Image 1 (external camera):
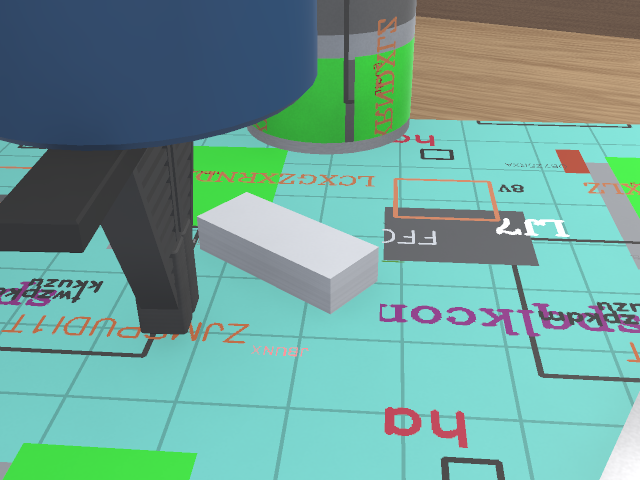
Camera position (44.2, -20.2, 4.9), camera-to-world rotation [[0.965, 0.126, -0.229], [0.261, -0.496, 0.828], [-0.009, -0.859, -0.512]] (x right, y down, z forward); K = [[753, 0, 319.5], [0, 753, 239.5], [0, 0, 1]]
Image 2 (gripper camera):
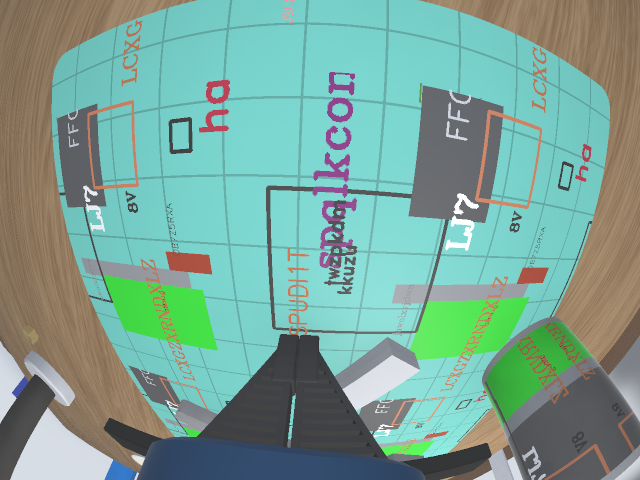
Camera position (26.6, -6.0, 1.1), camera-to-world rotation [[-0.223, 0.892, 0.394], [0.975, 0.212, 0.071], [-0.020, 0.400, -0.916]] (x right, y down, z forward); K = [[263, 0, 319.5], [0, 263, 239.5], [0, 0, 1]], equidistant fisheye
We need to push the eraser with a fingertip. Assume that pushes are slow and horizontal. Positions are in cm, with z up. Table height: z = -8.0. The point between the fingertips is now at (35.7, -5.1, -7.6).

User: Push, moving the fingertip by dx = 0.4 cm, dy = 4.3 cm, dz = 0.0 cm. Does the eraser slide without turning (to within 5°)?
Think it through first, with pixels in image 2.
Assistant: The push goes from (299, 343) to (382, 360).
In image 2, it goes mostly right.
The center of mass is at (364, 381).
The push's line passes above the center of mass.
Pushing right, above the center of mass, turns it clockwise.
Answer: No.

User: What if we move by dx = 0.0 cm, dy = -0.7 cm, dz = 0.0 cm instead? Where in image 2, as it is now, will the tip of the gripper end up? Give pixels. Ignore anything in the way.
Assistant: (285, 341)
